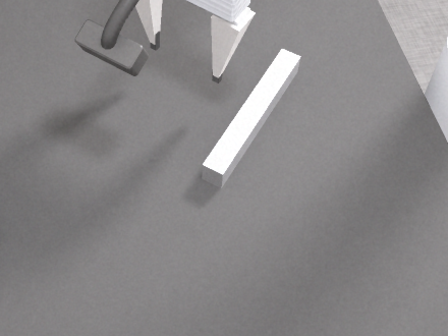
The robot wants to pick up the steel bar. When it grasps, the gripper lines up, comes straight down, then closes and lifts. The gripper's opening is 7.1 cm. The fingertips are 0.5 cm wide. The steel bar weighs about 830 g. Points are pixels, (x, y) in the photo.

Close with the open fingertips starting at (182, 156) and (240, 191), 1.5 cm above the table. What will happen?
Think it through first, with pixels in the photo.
Way in: clear.
The fingers overlap it by 1.1 cm from their tips.
Width at the pads: 2.2 cm
Once gripped, the pads press on it head-on.
Weight: about 830 g
Center of mass: (253, 115), 8.9 cm horizontally from the middle of where it's gripped
That's more twist than the pads can resist.
Answer: It swings in the fingers, since they grip too far from its center of mass.
